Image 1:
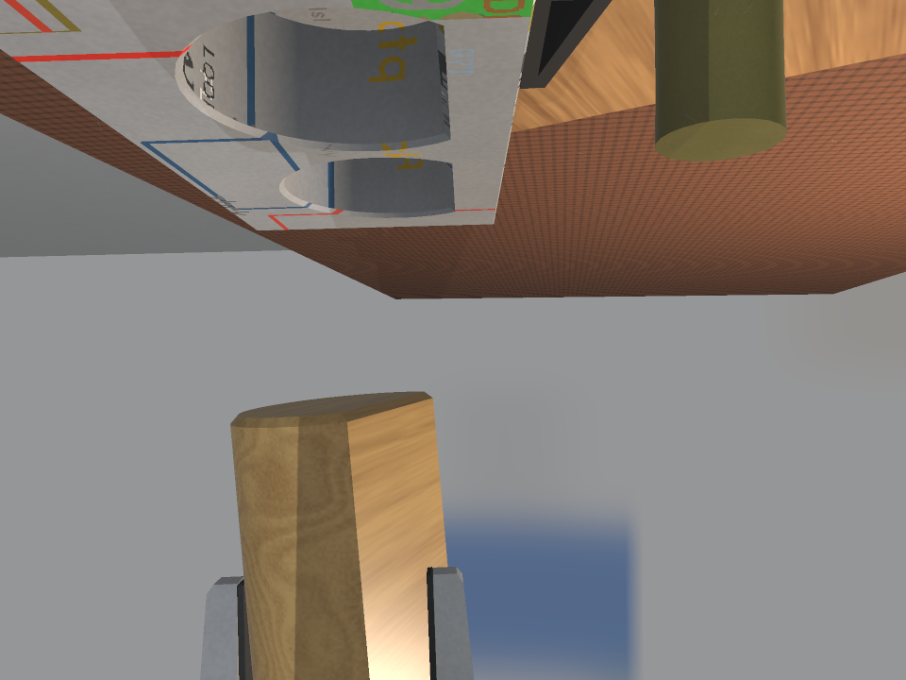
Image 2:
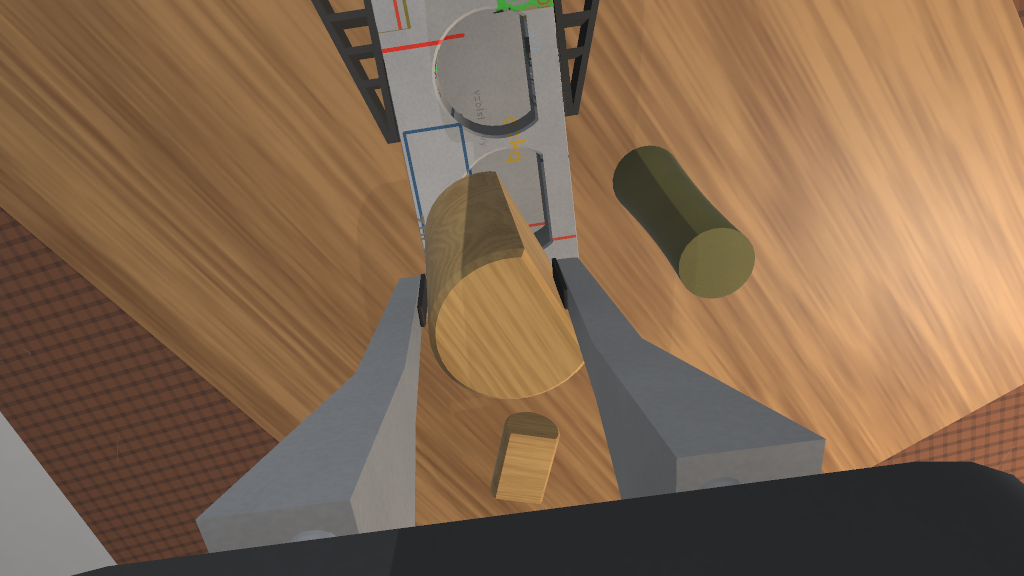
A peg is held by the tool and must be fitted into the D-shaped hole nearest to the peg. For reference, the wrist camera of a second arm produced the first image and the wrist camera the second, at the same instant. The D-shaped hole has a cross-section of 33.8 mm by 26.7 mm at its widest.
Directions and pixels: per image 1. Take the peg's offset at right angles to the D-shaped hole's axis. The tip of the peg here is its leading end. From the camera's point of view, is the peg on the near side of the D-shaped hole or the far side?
The near side.
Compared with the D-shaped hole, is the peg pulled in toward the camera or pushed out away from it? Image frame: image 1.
Pulled in
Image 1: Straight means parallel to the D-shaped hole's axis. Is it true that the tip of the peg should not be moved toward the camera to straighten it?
Yes
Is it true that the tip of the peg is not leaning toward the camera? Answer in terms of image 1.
No
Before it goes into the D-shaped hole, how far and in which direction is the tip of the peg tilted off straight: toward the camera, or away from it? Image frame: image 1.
3° toward the camera
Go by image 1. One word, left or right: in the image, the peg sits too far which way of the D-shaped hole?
left
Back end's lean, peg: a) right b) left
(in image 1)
a
